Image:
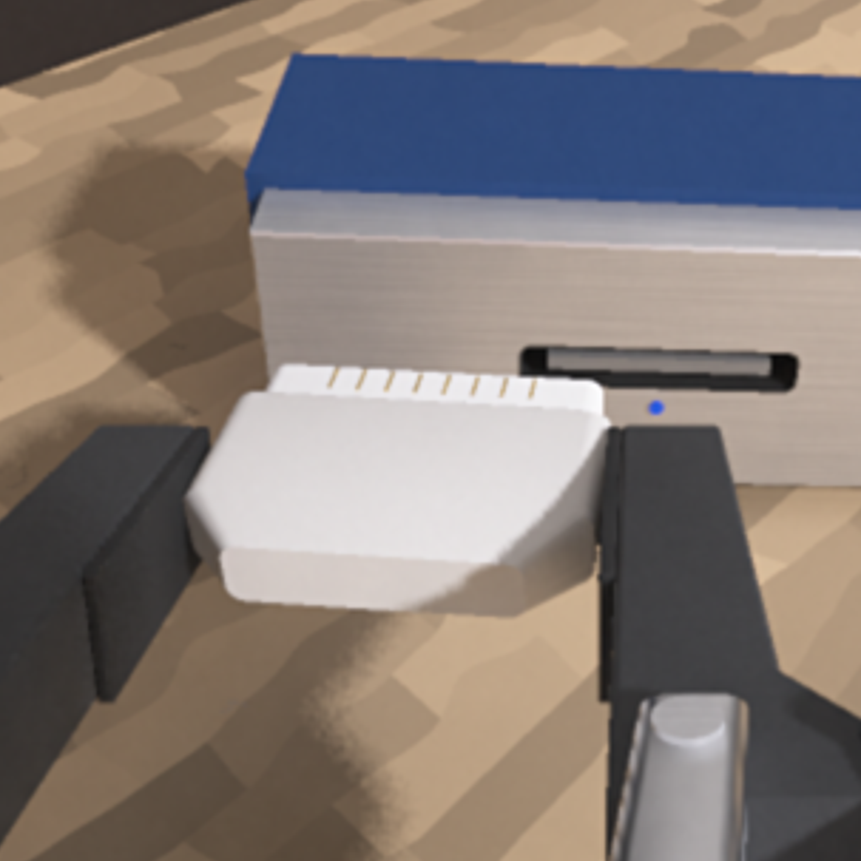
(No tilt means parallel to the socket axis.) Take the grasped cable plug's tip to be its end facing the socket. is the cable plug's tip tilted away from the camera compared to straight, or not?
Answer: yes

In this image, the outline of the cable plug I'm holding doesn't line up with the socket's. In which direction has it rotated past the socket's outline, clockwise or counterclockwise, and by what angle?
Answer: Counterclockwise, 3.3°.

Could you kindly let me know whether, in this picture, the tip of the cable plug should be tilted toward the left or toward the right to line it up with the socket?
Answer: The tip should be tilted toward the left.

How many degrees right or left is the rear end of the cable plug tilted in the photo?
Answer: 6.7° left.

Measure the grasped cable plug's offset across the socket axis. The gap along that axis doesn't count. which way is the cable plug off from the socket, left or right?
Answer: left

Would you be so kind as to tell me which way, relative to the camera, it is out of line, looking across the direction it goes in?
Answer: Toward the camera

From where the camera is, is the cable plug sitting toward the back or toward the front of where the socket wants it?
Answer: front
